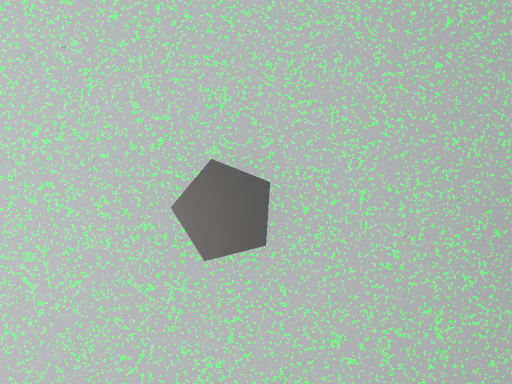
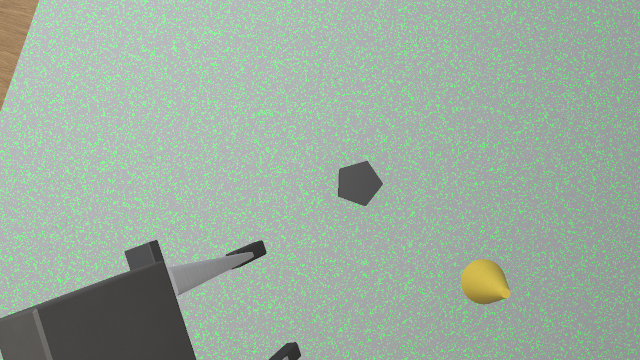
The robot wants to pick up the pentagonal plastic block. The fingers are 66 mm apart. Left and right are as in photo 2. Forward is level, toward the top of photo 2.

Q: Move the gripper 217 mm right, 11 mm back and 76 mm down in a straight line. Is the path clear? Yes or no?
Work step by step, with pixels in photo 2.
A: Path of the gripper's tip: [276, 298] to [519, 288]
Height above the table: 103 mm to 27 mm
Nothing is in the way.
Answer: Yes
